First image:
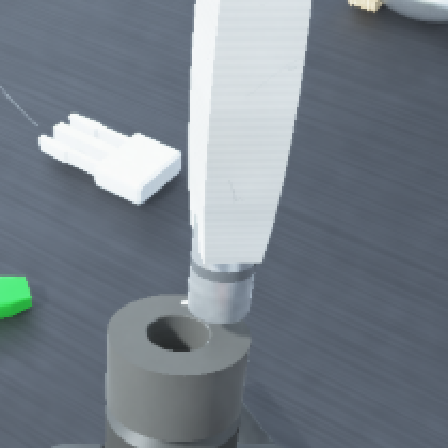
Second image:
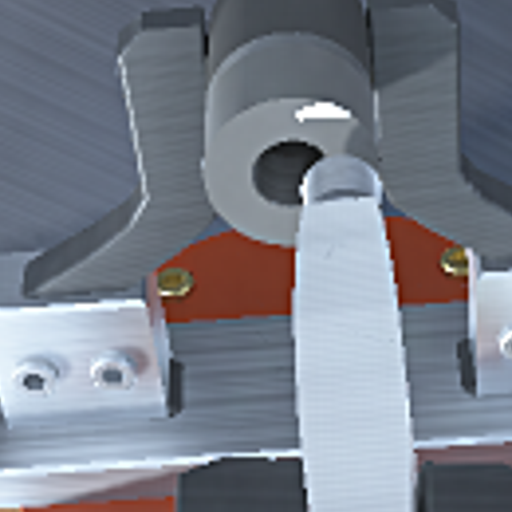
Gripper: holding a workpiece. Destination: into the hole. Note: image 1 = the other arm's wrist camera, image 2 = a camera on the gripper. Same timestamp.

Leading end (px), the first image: (218, 307)
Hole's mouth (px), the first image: (178, 332)
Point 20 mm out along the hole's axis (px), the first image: (193, 134)
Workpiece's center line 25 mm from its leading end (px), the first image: (246, 40)
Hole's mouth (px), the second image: (292, 174)
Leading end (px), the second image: (340, 186)
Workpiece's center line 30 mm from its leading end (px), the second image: (360, 460)
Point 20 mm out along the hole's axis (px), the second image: (298, 339)
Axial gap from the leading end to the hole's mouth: 3 mm
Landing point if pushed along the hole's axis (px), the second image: (339, 166)
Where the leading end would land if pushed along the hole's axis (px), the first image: (215, 330)

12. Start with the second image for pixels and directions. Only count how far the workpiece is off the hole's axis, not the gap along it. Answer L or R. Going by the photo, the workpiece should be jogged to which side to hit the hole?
L
